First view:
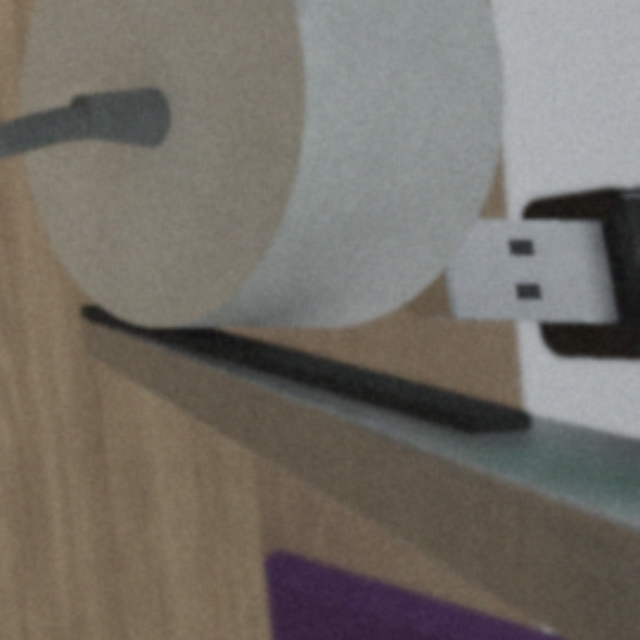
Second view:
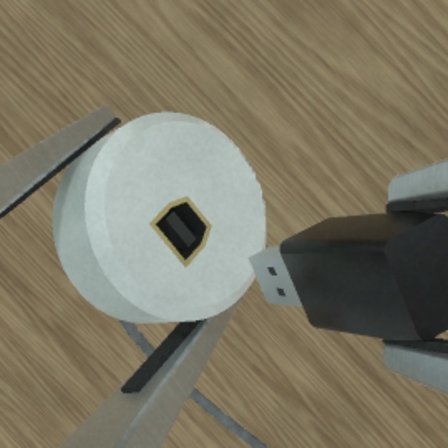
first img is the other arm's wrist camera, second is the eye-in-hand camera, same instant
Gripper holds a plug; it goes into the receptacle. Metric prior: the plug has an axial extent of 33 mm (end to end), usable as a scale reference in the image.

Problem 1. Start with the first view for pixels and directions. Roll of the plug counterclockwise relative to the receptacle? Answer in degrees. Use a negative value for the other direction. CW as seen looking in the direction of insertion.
-17.2
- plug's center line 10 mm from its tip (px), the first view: (548,273)
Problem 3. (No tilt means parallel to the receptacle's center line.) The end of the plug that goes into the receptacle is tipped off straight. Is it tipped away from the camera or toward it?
away
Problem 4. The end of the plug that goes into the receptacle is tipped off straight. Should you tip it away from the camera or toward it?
toward
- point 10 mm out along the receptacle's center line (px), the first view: (456,121)
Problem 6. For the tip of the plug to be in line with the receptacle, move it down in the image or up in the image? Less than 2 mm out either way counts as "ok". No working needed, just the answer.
up
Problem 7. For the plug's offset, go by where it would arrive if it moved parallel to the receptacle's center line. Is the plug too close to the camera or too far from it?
Too far
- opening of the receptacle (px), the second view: (183,228)
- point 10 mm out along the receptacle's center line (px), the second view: (219,218)
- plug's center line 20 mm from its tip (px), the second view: (358,273)
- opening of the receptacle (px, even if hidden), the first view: (340,119)
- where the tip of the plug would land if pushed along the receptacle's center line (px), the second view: (236,275)
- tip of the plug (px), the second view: (275,270)
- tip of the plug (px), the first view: (416,269)
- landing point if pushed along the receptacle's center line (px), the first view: (307,269)
